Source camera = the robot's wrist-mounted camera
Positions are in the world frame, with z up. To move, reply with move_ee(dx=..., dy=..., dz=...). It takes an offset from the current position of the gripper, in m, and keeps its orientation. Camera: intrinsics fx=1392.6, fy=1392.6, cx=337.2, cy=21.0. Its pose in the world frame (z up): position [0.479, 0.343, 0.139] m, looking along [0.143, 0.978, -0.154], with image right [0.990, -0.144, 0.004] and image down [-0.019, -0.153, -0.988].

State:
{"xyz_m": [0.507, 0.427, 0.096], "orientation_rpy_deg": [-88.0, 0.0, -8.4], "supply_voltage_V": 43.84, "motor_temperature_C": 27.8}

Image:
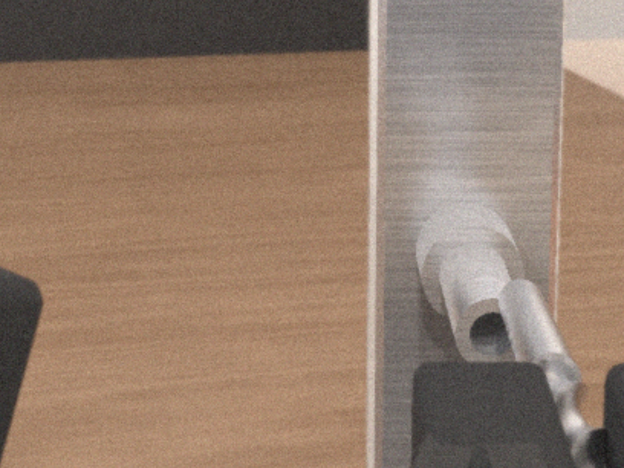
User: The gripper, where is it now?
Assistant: [0.507, 0.427, 0.096]
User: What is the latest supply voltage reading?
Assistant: 43.84 V
